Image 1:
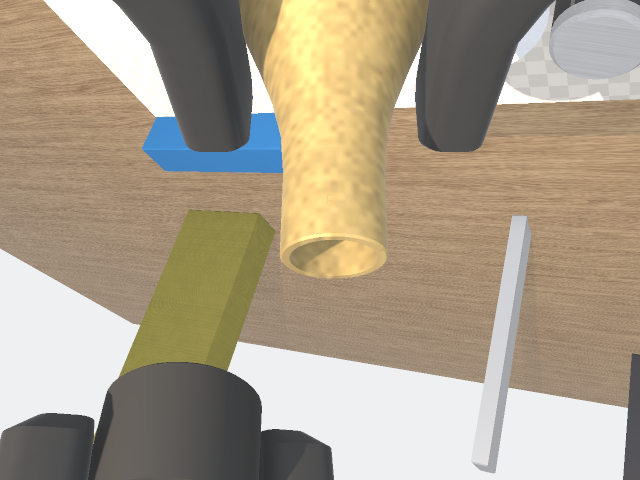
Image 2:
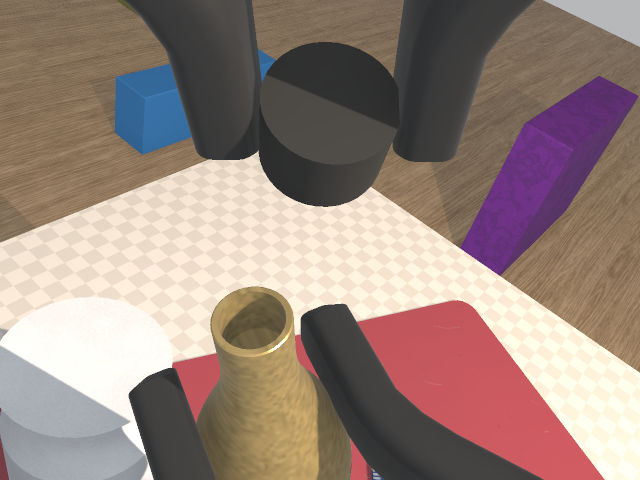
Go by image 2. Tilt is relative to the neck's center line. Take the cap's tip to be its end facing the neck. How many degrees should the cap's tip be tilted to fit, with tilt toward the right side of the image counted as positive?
5°
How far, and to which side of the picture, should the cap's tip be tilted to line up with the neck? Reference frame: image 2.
5° to the right
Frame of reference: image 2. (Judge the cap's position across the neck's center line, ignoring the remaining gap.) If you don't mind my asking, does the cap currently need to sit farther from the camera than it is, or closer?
closer
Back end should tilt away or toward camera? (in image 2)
away
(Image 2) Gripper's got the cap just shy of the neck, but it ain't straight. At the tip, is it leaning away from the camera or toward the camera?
Away
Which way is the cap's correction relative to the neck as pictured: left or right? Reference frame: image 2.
Left
